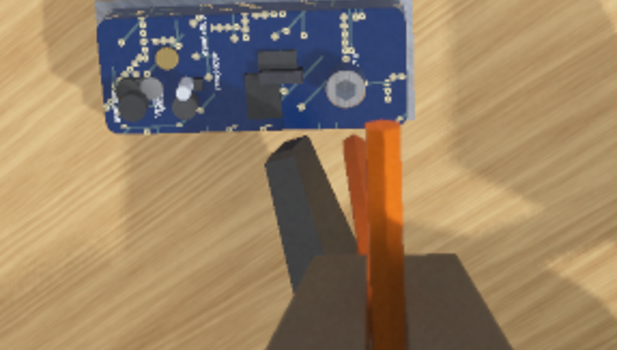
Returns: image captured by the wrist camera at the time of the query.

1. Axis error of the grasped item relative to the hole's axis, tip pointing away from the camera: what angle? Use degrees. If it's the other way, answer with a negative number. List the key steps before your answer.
If it were straight, the grasped item would be seen about 21° from end-on
It's seen about 18° from end-on
Its rear end leans 21 - 18 = 3° towards the camera, so its tip points away from the camera
So: +3
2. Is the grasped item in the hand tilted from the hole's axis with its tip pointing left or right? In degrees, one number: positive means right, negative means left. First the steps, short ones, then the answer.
Tip at (353, 145)
50 mm back along its center line: (372, 247)
If it were straight, that would be at (350, 263)
The difference has a component of 21.1 px right
At about 6.78 px/mm, that's 21.1 / 6.78 = 3.1 mm
Its rear end leans asin(3.1 / 50) = 4° that way, so its tip points left
So: -4
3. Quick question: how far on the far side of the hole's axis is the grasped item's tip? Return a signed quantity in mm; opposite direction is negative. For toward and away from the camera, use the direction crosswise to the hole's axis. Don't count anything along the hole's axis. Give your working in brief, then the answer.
Tip at (353, 145), hole at (345, 90)
Gap along the axis ≈ 41.5 mm
Pushed straight in, it lands at (355, 77)
Its miss has a component of 13.1 px towards the camera
Scale that way ≈ 4.39 px/mm
Offset = 13.1 / 4.39 = 3.0 mm
So: -3.0
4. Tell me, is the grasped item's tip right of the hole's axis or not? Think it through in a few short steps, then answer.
Tip at (353, 145), hole at (345, 90)
Gap along the axis ≈ 41.5 mm
Pushed straight in, it lands at (355, 77)
Its miss has a component of 9.3 px right
Scale that way ≈ 4.66 px/mm
Offset = 9.3 / 4.66 = 2.0 mm
So: yes
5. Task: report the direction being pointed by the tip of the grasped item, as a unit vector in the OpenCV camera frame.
[0.08, -0.28, 0.96]
